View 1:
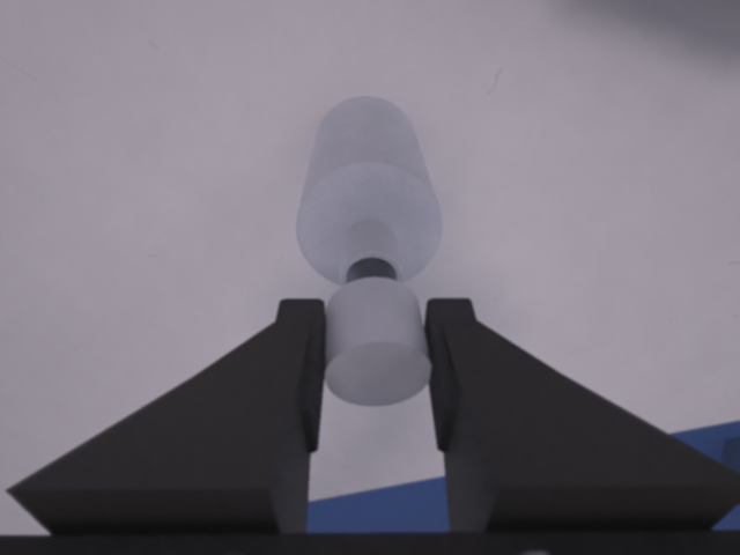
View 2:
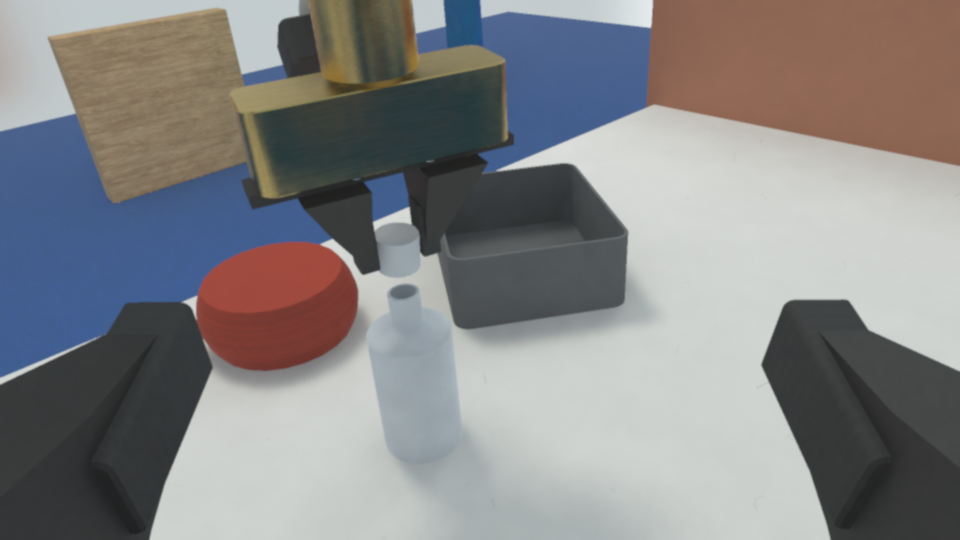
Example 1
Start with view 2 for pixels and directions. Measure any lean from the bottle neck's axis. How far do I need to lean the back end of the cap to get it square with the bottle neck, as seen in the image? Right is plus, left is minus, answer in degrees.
-4°

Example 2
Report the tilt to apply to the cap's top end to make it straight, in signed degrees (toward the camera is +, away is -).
-5°

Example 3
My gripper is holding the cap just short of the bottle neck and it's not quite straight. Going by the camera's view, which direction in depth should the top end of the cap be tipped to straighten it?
Away from the camera

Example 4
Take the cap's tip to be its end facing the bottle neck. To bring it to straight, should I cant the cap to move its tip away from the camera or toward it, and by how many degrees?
Tip toward the camera, 5°

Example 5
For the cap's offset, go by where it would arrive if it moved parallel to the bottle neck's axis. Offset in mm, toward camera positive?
-1.2 mm

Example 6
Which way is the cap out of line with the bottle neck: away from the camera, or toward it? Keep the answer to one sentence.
It is out of line away from the camera.

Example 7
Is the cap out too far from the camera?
Yes
